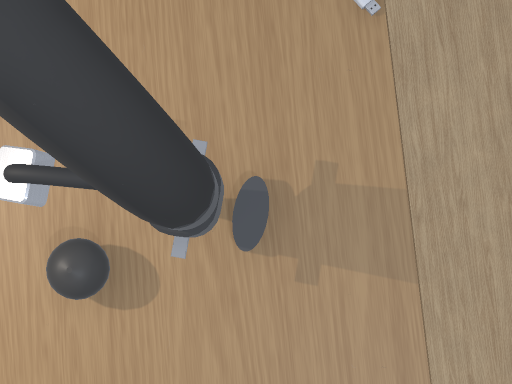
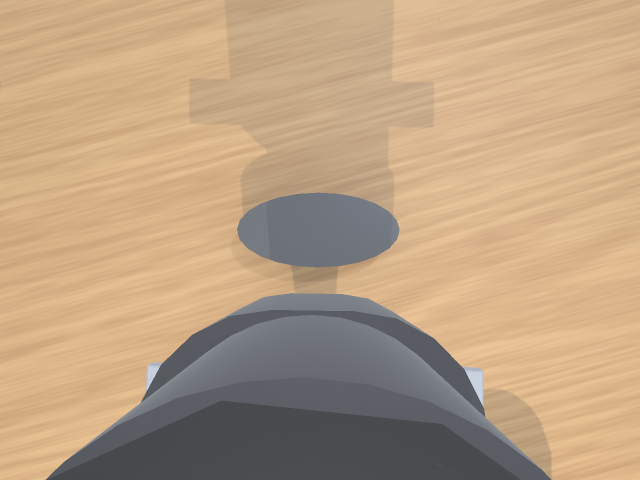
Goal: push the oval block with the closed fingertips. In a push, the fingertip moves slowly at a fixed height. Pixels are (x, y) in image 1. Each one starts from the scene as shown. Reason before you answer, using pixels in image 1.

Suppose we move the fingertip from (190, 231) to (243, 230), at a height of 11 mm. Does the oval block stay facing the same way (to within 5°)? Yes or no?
Center of mass: (250, 214)
Looking along the push, its line passes 16 mm right of the center of mass.
Pushing on the right turns it counterclockwise.
Answer: No

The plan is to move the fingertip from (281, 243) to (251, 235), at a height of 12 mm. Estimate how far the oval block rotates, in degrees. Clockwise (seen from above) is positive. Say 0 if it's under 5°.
Center of mass: (250, 214)
Looking along the push, its line passes 21 mm left of the center of mass.
Pushing on the left turns it clockwise.
Answer: 24
